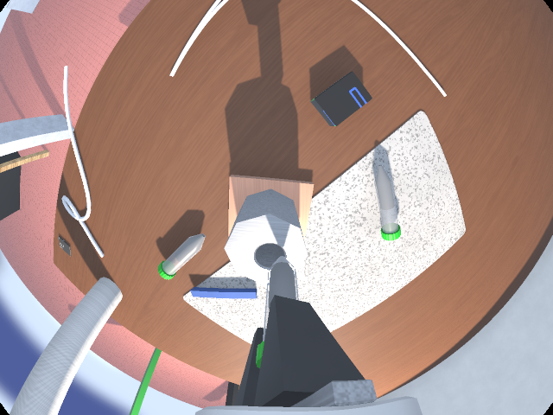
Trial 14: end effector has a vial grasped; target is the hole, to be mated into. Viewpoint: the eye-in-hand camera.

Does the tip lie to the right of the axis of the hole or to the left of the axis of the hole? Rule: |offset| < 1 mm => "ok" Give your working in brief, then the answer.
Tip at [281, 258], hole at [270, 256]
Gap along the axis ≈ 5.2 mm
Pushed straight in, it lands at [281, 254]
Its miss has a component of 11.7 px right
Scale that way ≈ 1.33 px/mm
Offset = 11.7 / 1.33 = 8.8 mm
Answer: Right
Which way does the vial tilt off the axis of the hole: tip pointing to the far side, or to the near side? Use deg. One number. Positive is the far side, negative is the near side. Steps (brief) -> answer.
Tip at [281, 258]
30 mm back along its center line: [282, 286]
If it were straight, that would be at [283, 286]
The difference has a component of 0.3 px to the far side
At about 1.17 px/mm, that's 0.3 / 1.17 = 0.3 mm
Its back end leans asin(0.3 / 30) = 1° that way, so its tip points to the near side
Answer: -1
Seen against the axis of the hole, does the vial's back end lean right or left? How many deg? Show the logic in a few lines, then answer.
Tip at [281, 258]
30 mm back along its center line: [282, 286]
If it were straight, that would be at [283, 286]
The difference has a component of 1.2 px left
At about 1.63 px/mm, that's 1.2 / 1.63 = 0.7 mm
Its back end leans asin(0.7 / 30) = 1° that way, so its tip points right
Answer: 1 deg left
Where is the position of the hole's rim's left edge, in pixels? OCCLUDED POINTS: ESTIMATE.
[255, 256]
